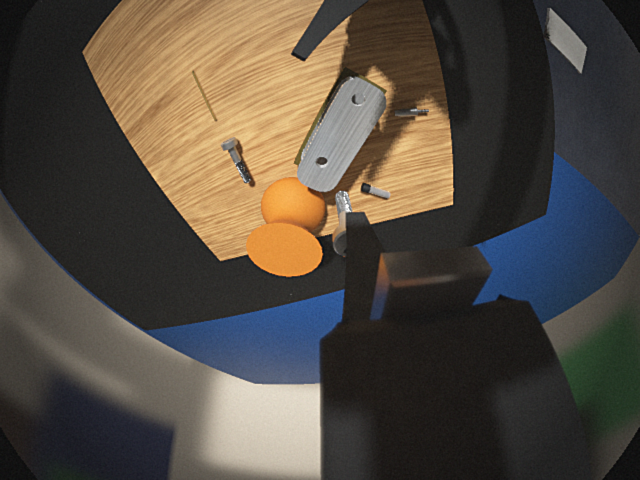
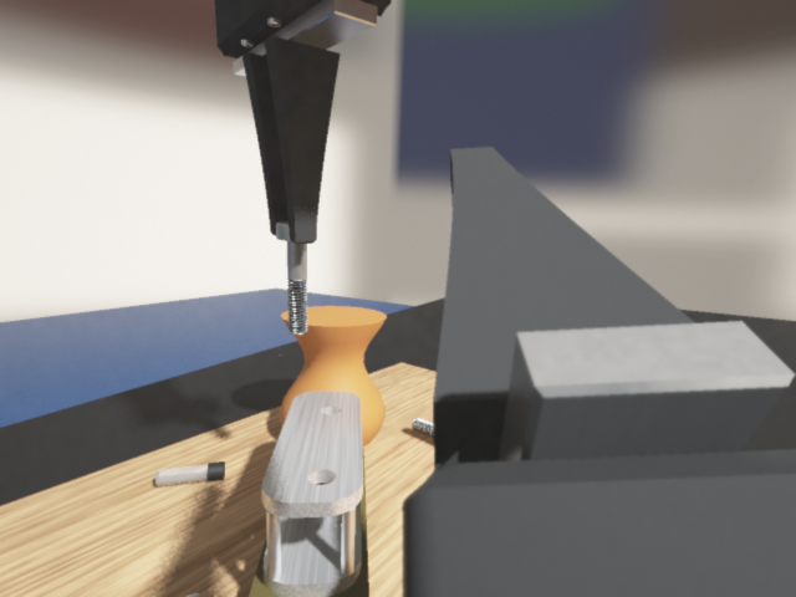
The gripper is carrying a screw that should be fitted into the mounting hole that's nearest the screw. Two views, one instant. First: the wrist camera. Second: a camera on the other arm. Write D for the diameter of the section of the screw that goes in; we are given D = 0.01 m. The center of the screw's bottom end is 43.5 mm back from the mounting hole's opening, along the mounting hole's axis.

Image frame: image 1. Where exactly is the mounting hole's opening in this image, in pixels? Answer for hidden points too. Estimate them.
(321, 162)
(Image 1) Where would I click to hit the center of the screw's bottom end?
(341, 196)
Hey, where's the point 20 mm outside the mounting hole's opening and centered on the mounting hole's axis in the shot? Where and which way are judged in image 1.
(320, 172)
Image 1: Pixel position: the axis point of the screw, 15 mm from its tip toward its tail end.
(344, 206)
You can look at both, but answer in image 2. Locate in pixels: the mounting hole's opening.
(331, 410)
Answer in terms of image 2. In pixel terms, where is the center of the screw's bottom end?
(297, 331)
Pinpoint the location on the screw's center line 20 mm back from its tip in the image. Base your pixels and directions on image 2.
(297, 294)
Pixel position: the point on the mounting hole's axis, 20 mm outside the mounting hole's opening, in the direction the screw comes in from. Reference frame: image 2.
(331, 374)
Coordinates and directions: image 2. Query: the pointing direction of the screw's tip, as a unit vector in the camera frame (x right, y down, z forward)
[-0.06, 0.96, 0.28]
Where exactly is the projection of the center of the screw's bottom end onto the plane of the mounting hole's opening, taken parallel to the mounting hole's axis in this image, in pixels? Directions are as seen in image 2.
(298, 411)
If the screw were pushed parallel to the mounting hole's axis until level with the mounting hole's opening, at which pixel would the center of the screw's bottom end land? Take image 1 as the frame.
(339, 169)
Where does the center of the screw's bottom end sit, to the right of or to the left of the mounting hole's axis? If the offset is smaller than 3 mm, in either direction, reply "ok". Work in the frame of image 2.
Left
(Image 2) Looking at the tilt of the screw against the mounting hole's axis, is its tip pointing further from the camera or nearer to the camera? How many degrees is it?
Further, 6 degrees
